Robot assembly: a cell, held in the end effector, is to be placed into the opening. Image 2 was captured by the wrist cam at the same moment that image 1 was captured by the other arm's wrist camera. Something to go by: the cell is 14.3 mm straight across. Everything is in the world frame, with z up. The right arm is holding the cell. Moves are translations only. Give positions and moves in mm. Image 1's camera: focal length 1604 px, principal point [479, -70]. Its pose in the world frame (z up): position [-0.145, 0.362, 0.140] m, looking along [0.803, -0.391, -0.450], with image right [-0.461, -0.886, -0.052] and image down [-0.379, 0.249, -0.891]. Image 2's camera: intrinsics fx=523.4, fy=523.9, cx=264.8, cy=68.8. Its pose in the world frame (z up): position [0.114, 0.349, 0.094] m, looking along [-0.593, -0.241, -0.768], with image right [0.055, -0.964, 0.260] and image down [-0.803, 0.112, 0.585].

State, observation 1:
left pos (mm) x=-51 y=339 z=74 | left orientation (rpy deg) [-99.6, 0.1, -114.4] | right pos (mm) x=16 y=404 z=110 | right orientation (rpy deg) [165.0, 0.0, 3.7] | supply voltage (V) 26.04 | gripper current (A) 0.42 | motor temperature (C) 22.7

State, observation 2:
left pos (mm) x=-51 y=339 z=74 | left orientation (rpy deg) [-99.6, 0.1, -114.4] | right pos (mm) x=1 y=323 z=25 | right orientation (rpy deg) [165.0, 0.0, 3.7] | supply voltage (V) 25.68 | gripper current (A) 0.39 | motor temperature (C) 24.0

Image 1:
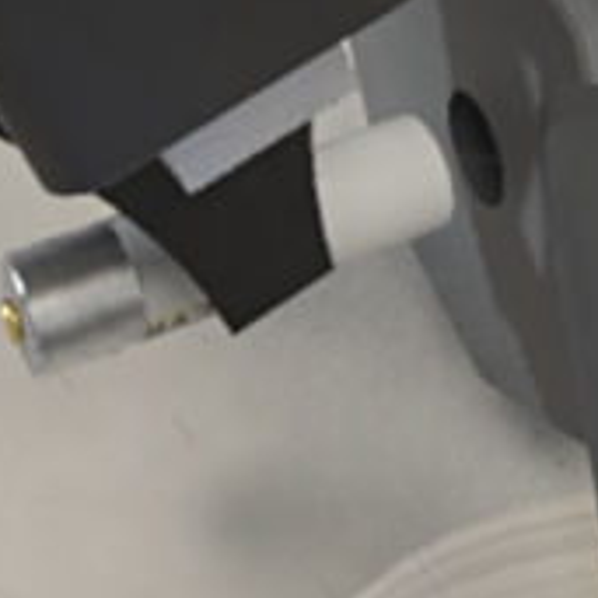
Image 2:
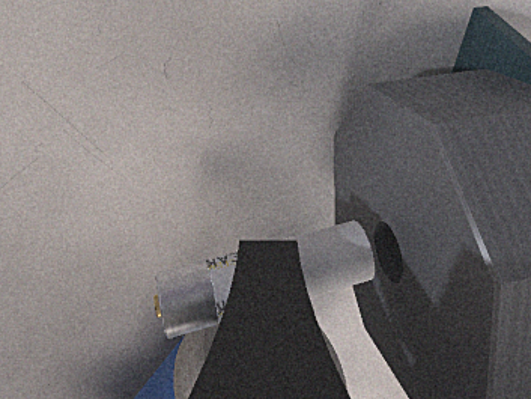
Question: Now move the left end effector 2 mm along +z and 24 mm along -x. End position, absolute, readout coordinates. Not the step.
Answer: x=-75 y=339 z=76
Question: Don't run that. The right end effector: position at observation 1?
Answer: x=16 y=404 z=110
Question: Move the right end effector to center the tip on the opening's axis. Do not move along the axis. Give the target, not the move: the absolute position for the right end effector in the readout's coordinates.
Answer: x=0 y=323 z=26
